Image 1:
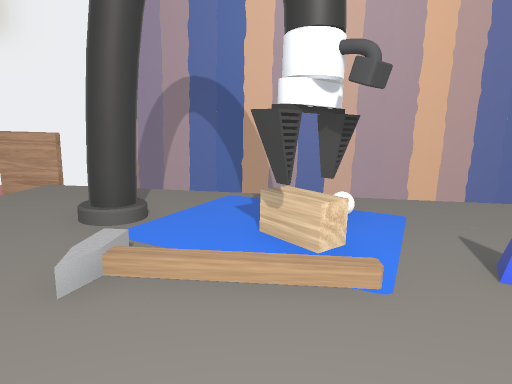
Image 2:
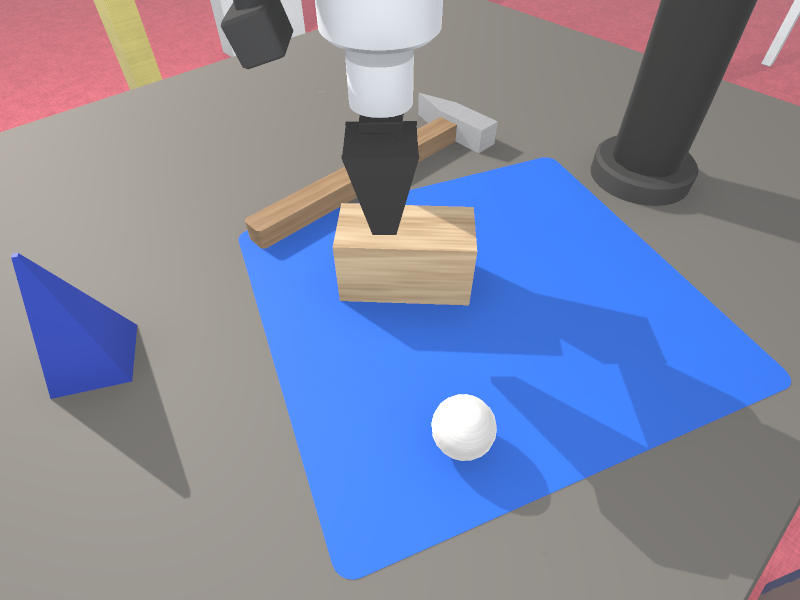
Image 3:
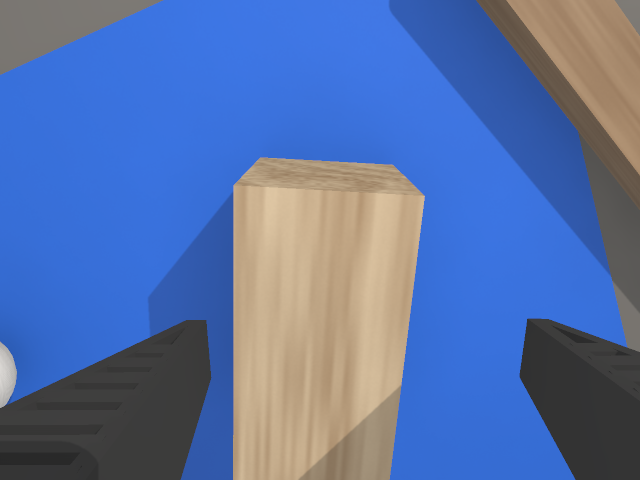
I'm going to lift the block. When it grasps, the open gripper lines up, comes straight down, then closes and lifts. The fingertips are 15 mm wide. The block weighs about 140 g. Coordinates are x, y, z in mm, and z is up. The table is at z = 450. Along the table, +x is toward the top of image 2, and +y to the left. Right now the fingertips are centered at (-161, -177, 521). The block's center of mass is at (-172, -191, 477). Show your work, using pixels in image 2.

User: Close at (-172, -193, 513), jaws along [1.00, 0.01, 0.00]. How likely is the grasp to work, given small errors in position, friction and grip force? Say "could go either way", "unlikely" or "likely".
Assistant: Open fingertips: (406, 183) and (409, 252)
Their height above the table: 63 mm
Way in: clear.
Between the pads: nothing. They close 10 mm short of it.
Answer: unlikely
